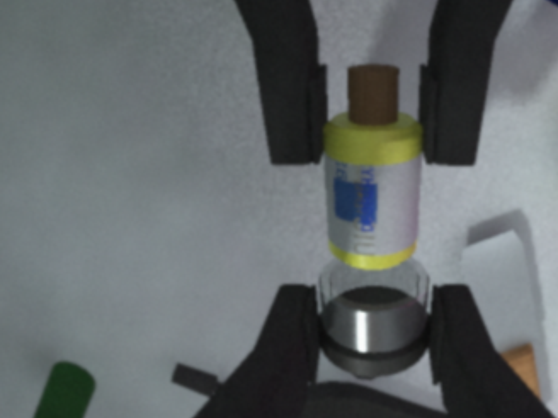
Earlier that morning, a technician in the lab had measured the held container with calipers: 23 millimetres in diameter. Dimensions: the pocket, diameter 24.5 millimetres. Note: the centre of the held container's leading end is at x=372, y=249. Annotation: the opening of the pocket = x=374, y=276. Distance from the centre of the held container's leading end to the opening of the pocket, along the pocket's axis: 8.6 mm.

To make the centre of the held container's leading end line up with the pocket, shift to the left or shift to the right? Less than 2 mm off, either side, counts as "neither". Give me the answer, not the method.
neither
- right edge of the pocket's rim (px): x=419, y=276
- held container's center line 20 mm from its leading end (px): x=372, y=178
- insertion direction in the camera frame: [0.00, 0.83, 0.56]
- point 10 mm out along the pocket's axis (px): x=374, y=245
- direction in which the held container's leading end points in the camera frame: [0.00, 0.83, 0.56]
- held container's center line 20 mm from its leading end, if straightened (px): x=372, y=179
